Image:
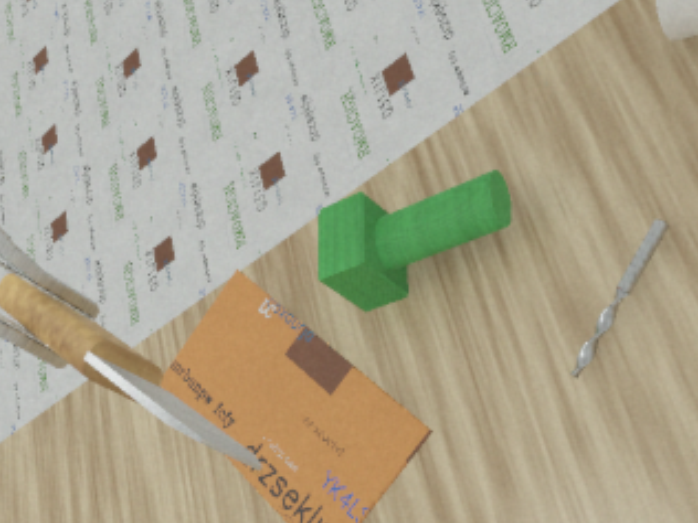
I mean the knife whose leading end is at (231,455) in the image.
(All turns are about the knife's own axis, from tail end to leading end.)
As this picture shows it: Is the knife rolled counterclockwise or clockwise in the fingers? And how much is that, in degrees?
2.9° counterclockwise
